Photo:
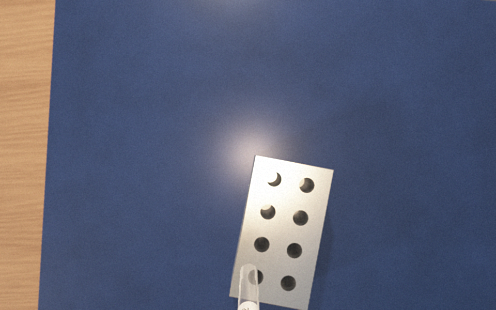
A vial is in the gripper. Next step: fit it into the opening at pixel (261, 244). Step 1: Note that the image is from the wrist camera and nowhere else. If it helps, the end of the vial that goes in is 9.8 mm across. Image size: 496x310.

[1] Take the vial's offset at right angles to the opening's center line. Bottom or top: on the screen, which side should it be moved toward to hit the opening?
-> top

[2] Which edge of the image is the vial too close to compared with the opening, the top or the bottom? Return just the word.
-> bottom

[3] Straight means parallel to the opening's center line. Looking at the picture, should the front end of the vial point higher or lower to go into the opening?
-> lower

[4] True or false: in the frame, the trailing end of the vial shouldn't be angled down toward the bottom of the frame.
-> True

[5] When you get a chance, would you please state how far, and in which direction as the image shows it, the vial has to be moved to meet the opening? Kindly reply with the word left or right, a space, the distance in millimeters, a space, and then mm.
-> right 8.8 mm

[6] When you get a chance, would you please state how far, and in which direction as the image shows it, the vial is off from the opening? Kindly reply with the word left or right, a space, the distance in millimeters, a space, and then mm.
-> left 8.8 mm
